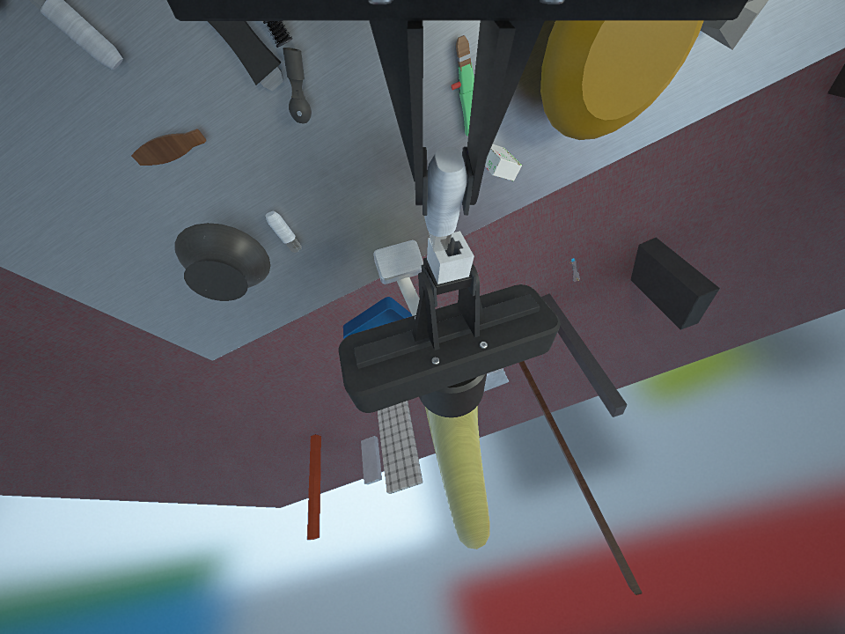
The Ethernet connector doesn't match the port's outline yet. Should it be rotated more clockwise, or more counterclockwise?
It should be rotated more counterclockwise.

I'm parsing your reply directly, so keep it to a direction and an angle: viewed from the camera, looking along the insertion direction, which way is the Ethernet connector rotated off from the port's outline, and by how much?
clockwise 5.8°

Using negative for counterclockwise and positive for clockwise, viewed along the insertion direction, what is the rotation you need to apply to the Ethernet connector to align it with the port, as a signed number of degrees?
-5.8°

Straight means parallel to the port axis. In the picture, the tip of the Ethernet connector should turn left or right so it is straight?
right

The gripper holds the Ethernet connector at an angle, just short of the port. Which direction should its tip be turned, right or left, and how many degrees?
Right, 2.1 degrees

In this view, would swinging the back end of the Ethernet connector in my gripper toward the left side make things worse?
No

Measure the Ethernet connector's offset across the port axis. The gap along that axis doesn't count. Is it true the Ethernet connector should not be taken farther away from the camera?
No

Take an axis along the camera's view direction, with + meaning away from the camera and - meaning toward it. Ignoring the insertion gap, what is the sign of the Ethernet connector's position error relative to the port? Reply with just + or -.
-

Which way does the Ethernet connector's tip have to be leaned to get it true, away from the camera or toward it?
Toward

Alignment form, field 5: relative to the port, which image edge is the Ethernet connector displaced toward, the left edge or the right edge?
Left edge
